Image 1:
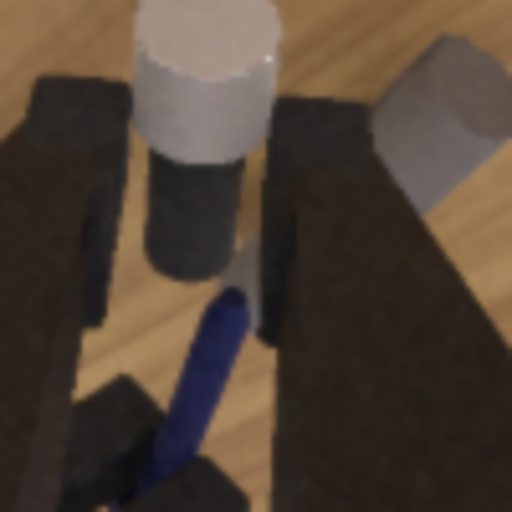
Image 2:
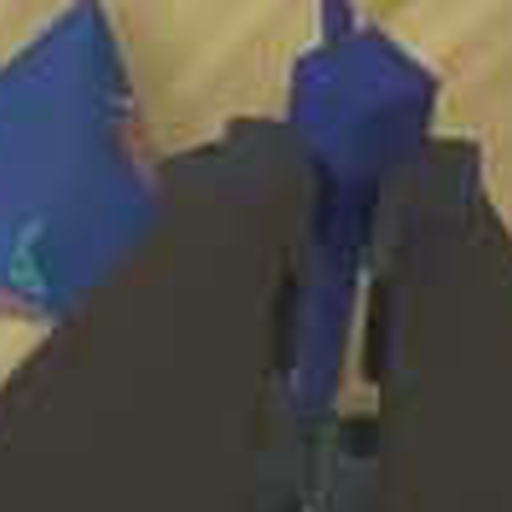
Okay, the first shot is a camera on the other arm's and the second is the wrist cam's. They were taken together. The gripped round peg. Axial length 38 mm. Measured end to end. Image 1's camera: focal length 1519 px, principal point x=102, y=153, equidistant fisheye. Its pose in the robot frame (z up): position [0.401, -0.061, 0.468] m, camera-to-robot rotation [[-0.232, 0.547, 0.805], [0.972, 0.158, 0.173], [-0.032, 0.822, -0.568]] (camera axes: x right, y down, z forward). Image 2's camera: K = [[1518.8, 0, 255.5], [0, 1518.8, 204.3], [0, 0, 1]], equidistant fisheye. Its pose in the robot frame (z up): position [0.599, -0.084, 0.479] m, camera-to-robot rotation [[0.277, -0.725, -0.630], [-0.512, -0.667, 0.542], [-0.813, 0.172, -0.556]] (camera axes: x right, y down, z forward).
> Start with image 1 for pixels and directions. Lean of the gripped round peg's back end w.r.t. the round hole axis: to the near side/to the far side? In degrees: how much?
Near side, 6°

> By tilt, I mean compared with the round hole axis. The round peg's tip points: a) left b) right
b

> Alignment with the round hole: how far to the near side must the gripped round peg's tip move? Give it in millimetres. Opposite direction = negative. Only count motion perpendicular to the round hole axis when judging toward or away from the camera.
-2.6

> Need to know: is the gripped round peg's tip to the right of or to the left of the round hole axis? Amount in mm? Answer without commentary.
Right, 4.2 mm

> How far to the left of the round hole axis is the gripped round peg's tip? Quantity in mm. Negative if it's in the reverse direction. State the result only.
-4.2
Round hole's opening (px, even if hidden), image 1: x=188, y=250
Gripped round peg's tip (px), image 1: x=234, y=297
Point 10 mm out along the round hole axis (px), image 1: x=182, y=319
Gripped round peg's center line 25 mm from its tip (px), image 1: x=168, y=467
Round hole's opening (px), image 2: x=365, y=437
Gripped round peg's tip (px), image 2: x=312, y=403
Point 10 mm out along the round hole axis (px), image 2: x=377, y=348
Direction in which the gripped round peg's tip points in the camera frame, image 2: [-0.07, 0.70, 0.71]
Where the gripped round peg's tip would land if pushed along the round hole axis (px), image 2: x=310, y=423
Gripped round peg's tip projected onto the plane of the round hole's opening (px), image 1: x=236, y=281
